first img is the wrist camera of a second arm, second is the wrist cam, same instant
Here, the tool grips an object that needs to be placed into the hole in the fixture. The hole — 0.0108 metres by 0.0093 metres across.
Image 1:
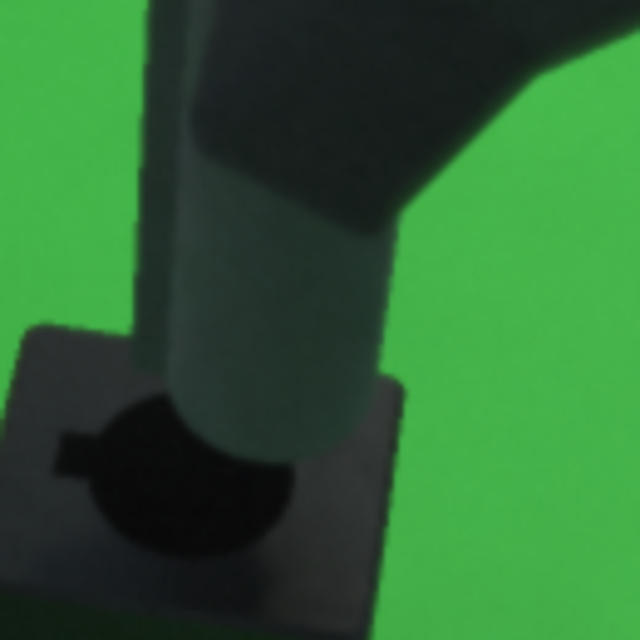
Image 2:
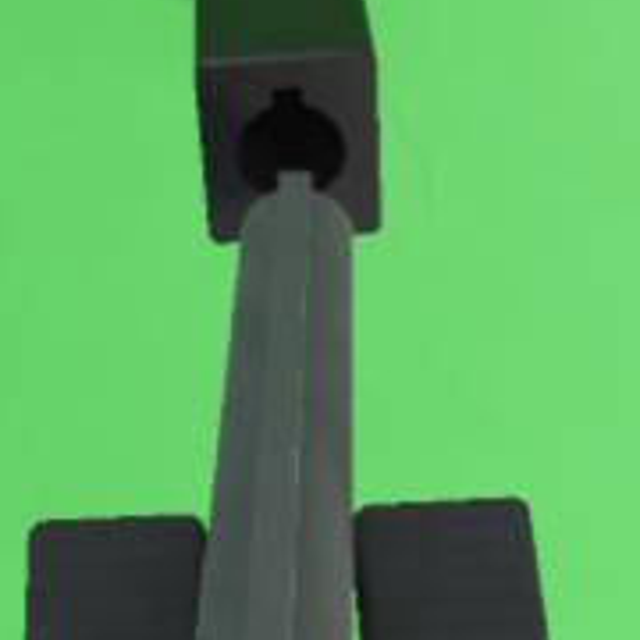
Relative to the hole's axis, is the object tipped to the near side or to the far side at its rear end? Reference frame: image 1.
Near side
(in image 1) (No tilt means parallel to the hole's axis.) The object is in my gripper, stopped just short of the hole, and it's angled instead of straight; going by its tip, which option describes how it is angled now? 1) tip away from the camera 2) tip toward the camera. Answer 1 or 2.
1
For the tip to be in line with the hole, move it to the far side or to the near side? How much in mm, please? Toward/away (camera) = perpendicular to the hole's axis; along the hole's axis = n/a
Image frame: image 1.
0 mm
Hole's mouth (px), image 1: x=191, y=472
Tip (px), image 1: x=271, y=374
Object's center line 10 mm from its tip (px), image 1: x=285, y=238
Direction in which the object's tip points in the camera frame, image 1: [-0.06, 0.67, 0.74]
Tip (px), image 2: x=297, y=234
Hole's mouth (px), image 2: x=290, y=152
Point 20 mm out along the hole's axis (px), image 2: x=302, y=289
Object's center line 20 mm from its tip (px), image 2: x=288, y=394
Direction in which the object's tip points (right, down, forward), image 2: [0.05, -0.51, 0.86]
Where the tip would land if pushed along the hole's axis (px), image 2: x=292, y=185
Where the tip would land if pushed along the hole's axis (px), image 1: x=261, y=483
